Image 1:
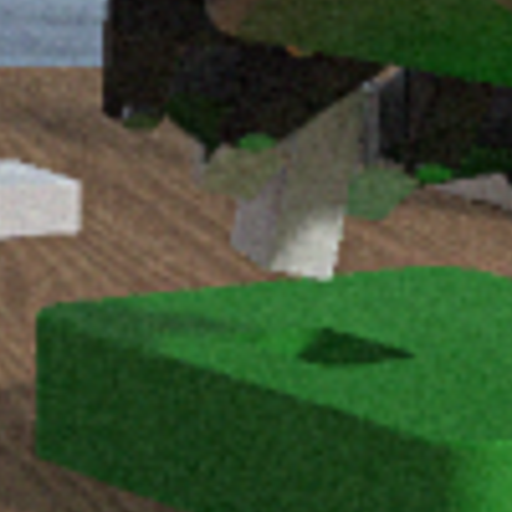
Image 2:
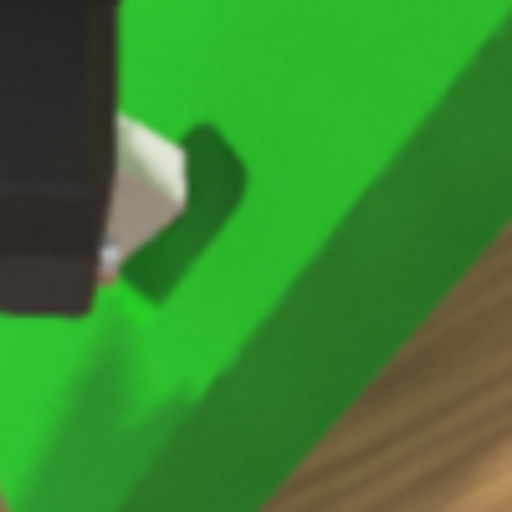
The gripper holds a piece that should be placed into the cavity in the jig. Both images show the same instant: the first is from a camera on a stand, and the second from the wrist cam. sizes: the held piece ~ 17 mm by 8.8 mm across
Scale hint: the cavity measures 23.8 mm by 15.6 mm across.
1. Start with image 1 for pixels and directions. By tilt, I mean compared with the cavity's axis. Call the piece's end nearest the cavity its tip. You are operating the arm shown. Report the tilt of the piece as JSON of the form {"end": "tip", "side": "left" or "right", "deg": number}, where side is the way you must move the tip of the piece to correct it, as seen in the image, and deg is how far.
{"end": "tip", "side": "right", "deg": 10}

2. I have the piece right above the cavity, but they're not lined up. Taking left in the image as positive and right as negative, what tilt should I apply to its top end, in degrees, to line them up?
10°

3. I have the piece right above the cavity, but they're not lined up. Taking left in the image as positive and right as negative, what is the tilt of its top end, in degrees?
-10°

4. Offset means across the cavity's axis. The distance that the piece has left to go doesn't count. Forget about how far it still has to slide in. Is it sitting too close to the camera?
Yes

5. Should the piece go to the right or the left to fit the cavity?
It should go to the right.

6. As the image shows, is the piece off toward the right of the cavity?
No

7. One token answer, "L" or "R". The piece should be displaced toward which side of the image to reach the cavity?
R
